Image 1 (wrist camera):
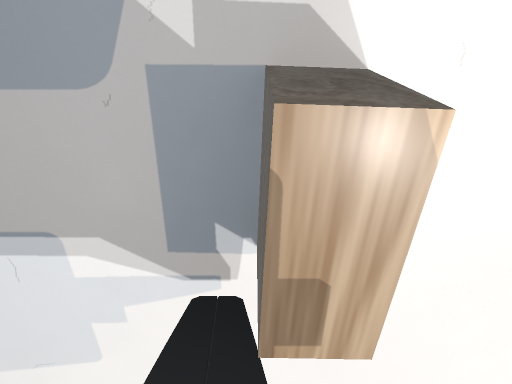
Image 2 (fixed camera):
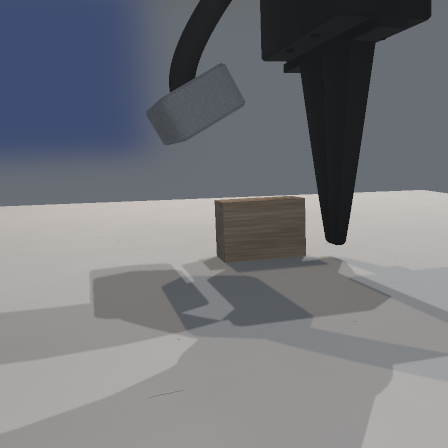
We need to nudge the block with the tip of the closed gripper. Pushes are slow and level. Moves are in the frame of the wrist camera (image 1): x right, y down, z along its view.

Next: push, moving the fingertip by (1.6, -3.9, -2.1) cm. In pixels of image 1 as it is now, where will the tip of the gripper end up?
(278, 161)

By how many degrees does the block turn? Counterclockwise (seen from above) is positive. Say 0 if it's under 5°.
0
